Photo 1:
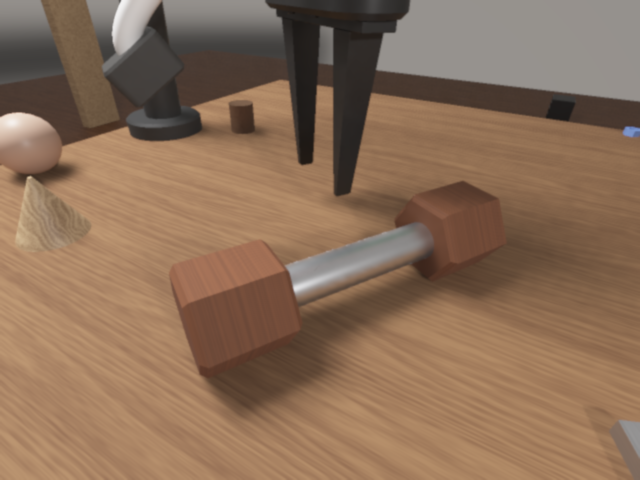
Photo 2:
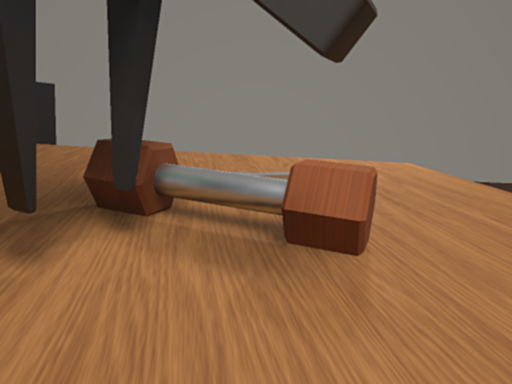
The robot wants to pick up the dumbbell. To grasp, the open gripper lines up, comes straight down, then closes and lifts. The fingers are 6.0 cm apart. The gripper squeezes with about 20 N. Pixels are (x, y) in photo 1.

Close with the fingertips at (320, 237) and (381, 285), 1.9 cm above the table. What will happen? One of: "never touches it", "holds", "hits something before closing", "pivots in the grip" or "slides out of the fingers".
holds
